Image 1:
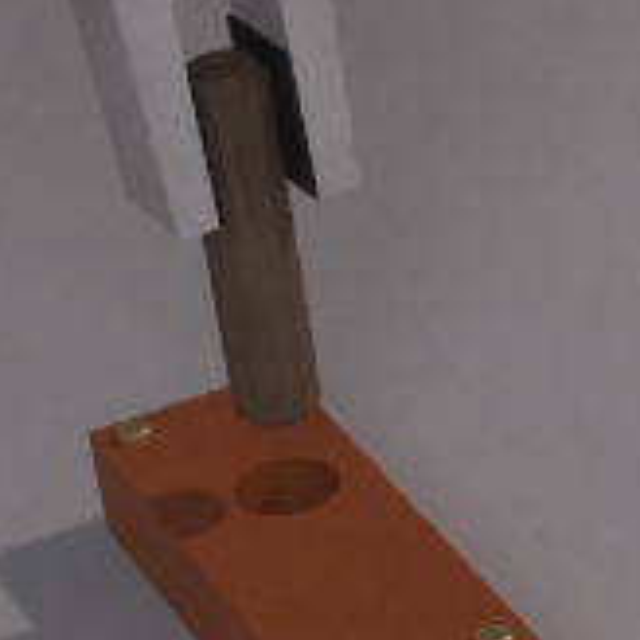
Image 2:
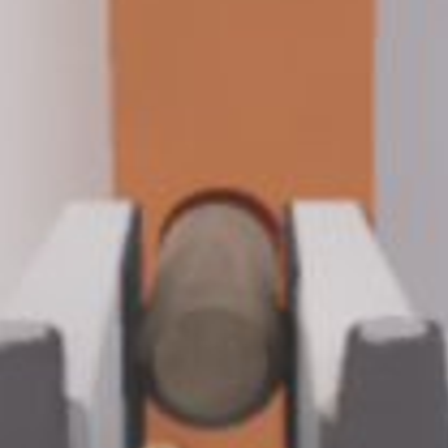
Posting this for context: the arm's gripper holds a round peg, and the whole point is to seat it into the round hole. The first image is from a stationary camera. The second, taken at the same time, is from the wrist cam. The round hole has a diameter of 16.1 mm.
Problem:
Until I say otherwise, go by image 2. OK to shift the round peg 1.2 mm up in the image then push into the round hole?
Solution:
Not yet. That move goes the wrong way. Shift the round peg 1.2 mm down in the image. Then slide it straight in.
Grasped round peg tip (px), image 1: x=279, y=410
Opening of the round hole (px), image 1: x=286, y=486
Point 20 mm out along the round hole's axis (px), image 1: x=266, y=371
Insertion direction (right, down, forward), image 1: [0.06, 0.84, 0.55]
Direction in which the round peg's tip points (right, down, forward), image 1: [0.05, 0.84, 0.55]
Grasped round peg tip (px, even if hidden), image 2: x=217, y=258
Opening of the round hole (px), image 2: x=221, y=250
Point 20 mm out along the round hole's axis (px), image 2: x=220, y=277
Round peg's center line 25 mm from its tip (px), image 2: x=214, y=295
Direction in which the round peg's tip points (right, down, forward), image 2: [-0.04, -0.18, 0.98]
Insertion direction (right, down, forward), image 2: [-0.04, -0.18, 0.98]
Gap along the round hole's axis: 13.7 mm
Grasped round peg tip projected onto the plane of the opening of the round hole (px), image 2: x=218, y=241
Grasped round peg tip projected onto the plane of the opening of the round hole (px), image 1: x=292, y=488
